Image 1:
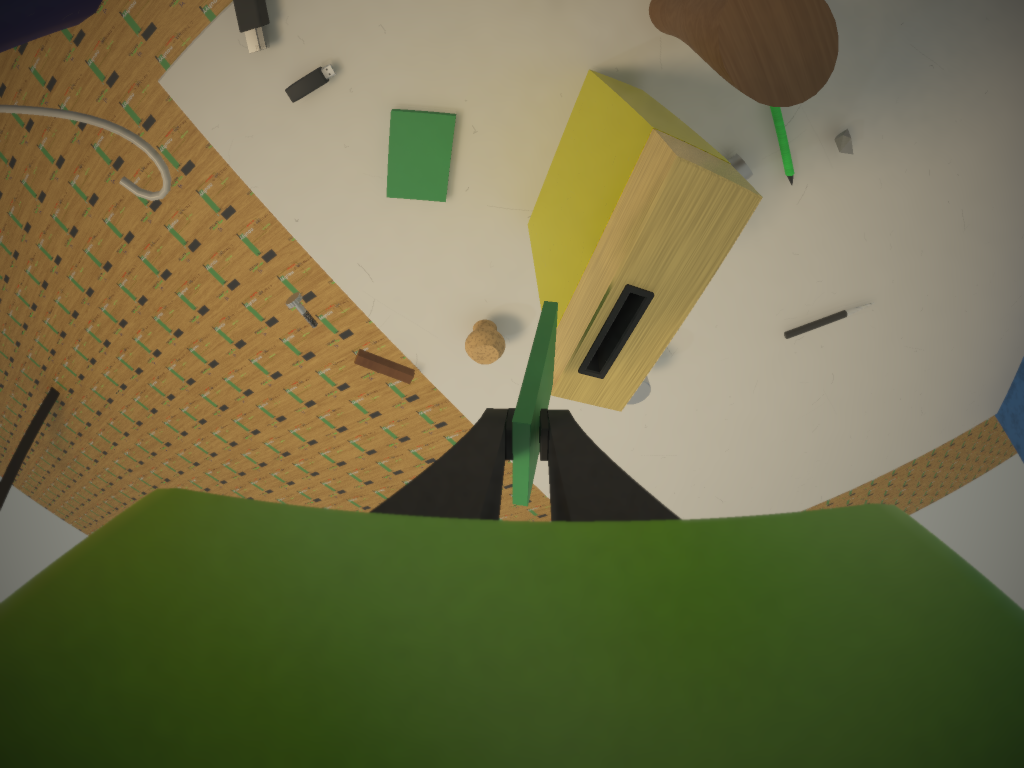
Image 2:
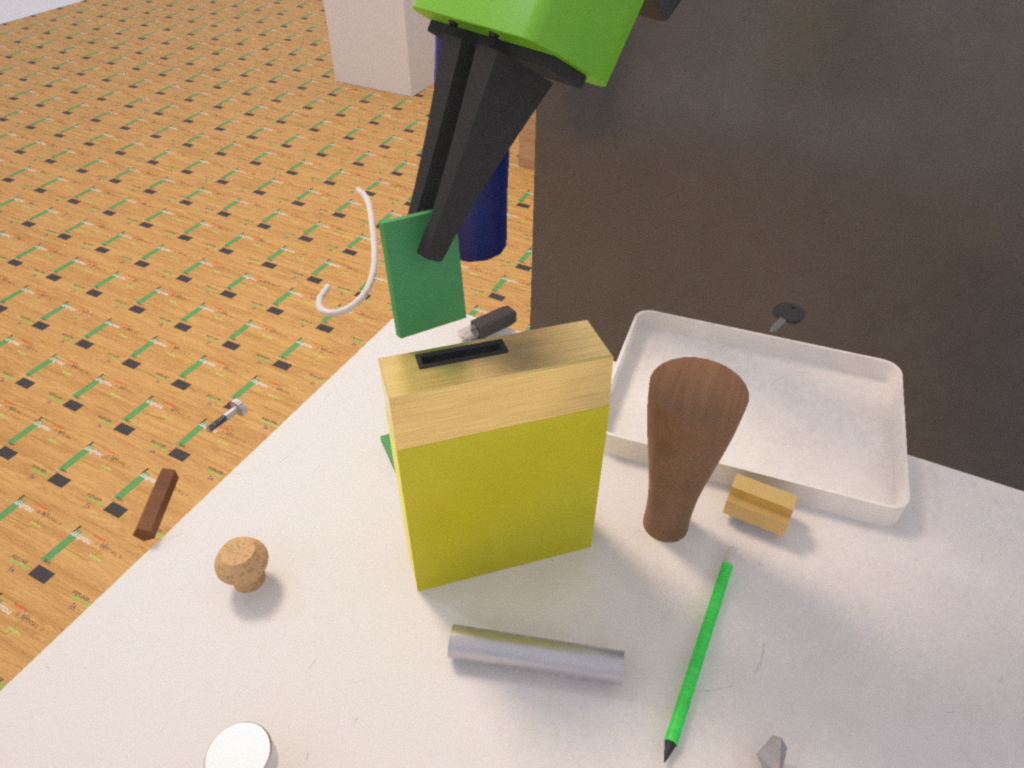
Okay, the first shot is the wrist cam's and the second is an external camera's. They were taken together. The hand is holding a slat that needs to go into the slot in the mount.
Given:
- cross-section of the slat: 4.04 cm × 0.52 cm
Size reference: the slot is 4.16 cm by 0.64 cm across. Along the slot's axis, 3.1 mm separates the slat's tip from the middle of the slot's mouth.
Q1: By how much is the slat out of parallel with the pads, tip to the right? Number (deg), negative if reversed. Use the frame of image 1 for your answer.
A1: 8.9
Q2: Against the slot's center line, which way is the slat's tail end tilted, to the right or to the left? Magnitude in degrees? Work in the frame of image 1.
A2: Left, 9.2°
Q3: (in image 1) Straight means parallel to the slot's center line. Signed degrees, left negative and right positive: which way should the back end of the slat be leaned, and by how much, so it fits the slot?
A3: +9.2°
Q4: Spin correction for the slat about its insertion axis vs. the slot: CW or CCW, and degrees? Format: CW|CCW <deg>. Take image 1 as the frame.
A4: CW 18.2
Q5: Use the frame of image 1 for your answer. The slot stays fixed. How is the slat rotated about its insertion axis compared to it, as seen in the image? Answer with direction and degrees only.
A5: counterclockwise 18.2 degrees
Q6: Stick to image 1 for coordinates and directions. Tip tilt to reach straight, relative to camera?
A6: 5.1° toward the camera.
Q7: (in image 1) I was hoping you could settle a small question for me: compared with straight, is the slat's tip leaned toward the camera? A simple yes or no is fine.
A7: No
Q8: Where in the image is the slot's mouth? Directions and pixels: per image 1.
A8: (614, 336)
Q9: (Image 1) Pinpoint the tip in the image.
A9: (548, 344)
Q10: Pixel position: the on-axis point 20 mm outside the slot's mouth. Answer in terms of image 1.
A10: (621, 371)
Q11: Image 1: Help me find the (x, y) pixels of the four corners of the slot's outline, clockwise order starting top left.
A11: (630, 293), (645, 298), (600, 373), (586, 369)
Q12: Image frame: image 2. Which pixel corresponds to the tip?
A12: (432, 326)
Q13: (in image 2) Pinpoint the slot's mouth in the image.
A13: (461, 352)
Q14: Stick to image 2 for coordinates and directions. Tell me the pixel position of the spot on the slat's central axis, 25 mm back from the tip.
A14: (426, 283)
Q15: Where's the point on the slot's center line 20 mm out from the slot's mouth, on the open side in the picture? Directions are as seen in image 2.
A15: (459, 320)
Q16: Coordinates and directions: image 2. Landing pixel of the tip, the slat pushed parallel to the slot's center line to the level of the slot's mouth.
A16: (432, 331)
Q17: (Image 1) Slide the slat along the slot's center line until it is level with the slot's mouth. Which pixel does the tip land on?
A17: (548, 339)
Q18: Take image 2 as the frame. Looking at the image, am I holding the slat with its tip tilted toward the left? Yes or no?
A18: No
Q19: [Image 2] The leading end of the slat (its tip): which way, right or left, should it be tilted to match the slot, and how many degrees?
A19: Left, 1.8°
